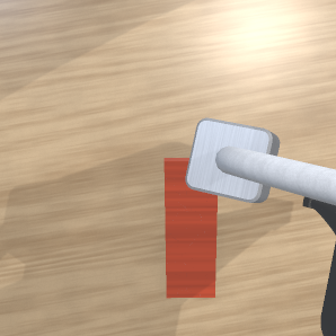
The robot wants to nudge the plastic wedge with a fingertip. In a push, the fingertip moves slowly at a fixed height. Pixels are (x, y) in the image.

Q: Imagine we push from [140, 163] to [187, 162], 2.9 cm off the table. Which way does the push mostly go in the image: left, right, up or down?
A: right

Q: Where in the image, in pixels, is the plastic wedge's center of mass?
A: [190, 209]

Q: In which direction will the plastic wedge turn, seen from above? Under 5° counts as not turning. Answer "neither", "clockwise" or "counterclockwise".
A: clockwise
